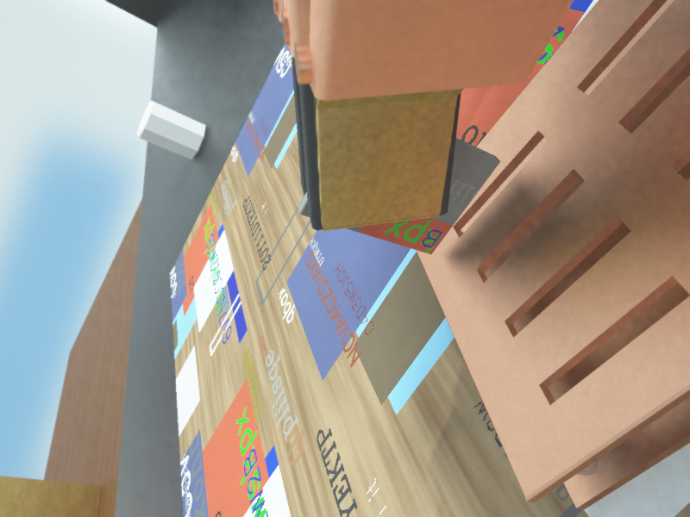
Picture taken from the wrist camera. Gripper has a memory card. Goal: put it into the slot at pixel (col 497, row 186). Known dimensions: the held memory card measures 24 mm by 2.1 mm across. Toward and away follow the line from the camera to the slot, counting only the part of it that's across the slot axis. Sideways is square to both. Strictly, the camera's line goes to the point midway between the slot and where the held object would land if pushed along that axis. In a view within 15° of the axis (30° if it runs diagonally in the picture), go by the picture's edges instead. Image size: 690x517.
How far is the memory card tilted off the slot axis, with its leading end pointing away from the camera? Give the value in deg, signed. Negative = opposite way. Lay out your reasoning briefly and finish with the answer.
Leading end at x=462, y=207
10 mm back along its center line: x=425, y=193
If it were straight, that would be at x=426, y=189
The difference has a component of 1.1 px towards the camera
At about 2.88 px/mm, that's 1.1 / 2.88 = 0.4 mm
Its rear end leans asin(0.4 / 10) = 2° that way, so its leading end points away from the camera
Answer: 2
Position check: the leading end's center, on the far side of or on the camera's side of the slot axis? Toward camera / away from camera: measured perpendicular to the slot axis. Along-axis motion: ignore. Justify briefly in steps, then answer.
Leading end at x=462, y=207, slot at x=497, y=186
Gap along the axis ≈ 3.3 mm
Pushed straight in, it lands at x=474, y=213
Its miss has a component of 6.8 px away from the camera
Scale that way ≈ 3.18 px/mm
Offset = 6.8 / 3.18 = 2.1 mm
Answer: far side
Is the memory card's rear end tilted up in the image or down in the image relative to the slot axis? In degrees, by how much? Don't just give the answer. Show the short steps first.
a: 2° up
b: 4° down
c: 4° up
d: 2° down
Leading end at x=462, y=207
10 mm back along its center line: x=425, y=193
If it were straight, that would be at x=426, y=189
The difference has a component of 3.9 px down in the image
At about 5.22 px/mm, that's 3.9 / 5.22 = 0.7 mm
Its rear end leans asin(0.7 / 10) = 4° that way, so its leading end points up in the image
Answer: b
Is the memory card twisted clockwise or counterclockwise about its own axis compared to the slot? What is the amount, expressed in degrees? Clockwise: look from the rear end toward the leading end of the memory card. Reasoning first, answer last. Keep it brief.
Across its leading end, its midline runs from x=430, y=251 to x=498, y=158
Matched to the slot, that would run from x=429, y=249 to x=500, y=160
So it's rolled about 3° counterclockwise
Answer: counterclockwise, 3°
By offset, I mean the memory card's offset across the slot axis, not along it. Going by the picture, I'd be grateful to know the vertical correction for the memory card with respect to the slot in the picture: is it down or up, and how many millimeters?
Up, 6.9 mm
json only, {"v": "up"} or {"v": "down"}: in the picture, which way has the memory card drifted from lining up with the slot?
{"v": "down"}
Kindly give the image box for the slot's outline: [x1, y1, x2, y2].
[453, 130, 547, 237]
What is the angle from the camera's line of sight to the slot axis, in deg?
50°
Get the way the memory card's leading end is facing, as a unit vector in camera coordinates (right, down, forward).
[0.83, 0.23, 0.51]
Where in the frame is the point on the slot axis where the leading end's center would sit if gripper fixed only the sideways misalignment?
x=485, y=180
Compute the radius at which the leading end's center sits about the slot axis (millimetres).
7.2 mm
